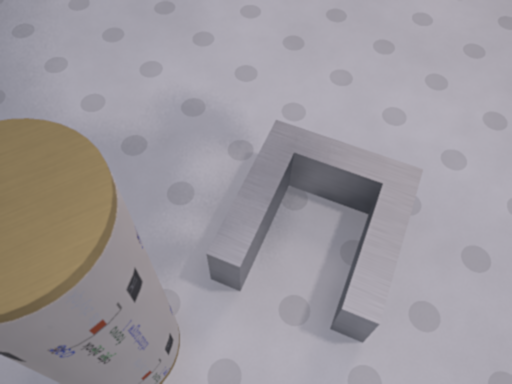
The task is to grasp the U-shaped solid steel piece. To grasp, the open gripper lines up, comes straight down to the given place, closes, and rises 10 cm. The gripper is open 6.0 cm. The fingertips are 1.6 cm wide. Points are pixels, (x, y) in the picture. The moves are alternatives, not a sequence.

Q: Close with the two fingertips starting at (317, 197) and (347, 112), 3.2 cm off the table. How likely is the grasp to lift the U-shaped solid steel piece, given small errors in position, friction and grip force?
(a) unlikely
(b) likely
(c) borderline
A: c

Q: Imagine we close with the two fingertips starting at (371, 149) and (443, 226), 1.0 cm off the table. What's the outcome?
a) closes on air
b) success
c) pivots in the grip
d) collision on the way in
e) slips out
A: e

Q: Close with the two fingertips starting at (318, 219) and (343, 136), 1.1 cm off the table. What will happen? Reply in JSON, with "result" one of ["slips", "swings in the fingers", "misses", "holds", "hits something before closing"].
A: {"result": "holds"}

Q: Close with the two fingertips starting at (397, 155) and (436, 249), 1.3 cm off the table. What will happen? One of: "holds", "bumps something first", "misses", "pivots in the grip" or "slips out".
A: slips out

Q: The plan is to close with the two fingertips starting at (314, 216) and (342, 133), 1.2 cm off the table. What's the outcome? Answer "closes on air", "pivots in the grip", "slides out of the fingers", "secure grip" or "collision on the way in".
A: secure grip

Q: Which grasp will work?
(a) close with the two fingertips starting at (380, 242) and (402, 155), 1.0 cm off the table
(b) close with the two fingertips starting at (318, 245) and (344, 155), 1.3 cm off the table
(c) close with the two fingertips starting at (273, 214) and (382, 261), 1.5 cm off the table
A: (b)
